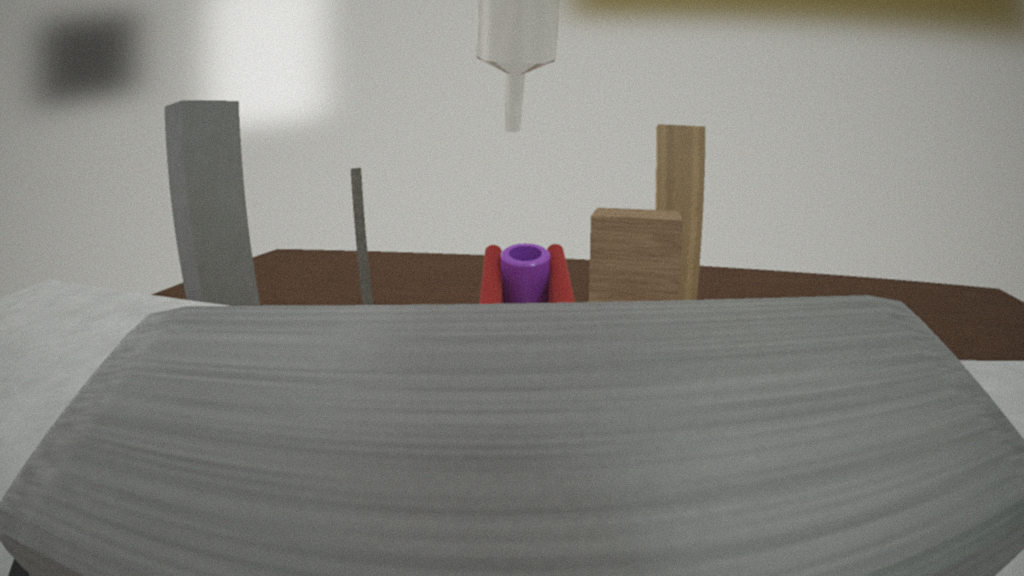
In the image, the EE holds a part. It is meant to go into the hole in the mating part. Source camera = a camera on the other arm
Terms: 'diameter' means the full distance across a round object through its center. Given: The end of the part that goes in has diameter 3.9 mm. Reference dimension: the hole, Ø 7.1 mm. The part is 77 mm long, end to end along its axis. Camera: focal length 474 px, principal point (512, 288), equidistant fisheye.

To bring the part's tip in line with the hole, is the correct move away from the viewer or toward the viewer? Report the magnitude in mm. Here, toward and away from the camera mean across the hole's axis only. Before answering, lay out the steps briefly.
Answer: Tip at (512, 130), hole at (525, 253)
Gap along the axis ≈ 25.1 mm
Pushed straight in, it lands at (514, 241)
Its miss has a component of 11.6 px away from the viewer
Scale that way ≈ 2.06 px/mm
Offset = 11.6 / 2.06 = 5.6 mm
So: 5.6 mm toward

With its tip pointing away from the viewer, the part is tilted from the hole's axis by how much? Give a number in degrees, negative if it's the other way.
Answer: 4

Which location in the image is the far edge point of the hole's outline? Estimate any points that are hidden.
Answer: (525, 245)

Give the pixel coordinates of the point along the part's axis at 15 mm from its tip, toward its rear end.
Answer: (515, 57)

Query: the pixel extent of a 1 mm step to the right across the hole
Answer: 4.7

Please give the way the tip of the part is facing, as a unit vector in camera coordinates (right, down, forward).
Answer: [-0.04, 0.82, 0.57]

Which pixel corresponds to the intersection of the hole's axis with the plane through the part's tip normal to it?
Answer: (524, 136)

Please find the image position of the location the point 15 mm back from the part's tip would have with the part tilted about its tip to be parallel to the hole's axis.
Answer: (511, 56)

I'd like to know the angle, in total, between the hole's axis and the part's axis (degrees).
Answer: 5
